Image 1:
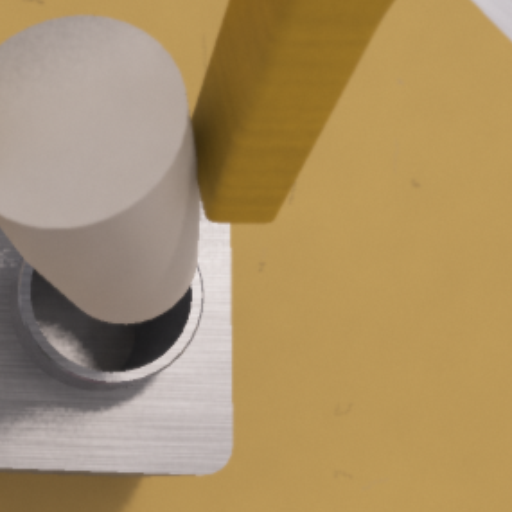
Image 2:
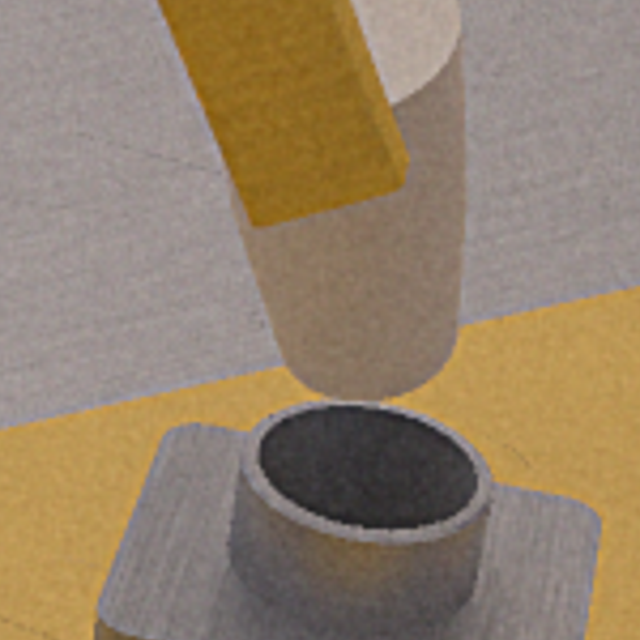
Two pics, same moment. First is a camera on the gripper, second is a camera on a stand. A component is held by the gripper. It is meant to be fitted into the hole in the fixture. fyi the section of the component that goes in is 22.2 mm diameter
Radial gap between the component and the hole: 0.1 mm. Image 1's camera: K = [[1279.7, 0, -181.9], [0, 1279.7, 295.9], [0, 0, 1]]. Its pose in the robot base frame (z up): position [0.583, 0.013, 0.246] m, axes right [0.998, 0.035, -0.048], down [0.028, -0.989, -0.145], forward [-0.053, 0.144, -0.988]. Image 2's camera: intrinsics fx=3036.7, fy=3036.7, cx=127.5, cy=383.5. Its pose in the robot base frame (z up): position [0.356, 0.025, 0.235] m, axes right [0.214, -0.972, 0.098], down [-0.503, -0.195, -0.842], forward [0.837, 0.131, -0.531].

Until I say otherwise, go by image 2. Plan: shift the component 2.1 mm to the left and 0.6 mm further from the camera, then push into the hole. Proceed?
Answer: No. That move goes the wrong way. Tilt the component's back end 11° to the right and 18° further from the camera, pivoting on its tip. Move the component 2.1 mm to the right and 0.6 mm further from the camera. Then guide it straight in.
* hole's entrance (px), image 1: (110, 292)
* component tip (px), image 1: (126, 258)
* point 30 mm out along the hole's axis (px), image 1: (156, 254)
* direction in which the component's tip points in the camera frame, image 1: [0.36, 0.32, 0.88]
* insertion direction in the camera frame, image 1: [0.05, 0.15, 0.99]
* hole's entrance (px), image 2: (367, 465)
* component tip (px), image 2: (368, 334)
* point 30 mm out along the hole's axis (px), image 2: (411, 207)
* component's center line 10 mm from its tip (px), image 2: (359, 264)
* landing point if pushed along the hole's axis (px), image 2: (346, 465)
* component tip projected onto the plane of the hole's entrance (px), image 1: (105, 277)
